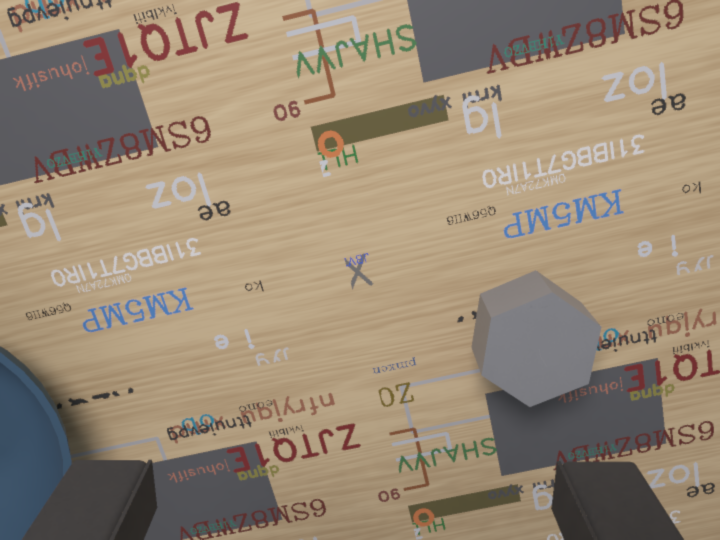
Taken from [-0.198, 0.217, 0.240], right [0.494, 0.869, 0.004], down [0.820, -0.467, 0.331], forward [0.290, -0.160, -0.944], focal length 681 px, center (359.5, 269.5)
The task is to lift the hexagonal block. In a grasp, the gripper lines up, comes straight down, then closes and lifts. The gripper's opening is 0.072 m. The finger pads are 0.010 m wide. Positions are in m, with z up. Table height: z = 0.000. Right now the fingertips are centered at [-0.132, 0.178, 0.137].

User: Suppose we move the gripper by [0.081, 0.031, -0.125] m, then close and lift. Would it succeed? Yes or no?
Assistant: No
